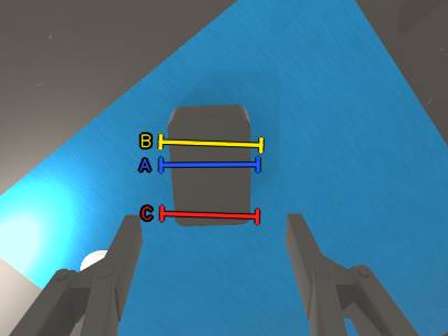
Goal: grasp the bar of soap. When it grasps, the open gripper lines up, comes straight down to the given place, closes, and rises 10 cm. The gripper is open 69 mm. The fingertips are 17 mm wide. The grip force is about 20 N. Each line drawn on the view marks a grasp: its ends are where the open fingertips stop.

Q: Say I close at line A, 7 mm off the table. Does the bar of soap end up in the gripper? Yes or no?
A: Yes
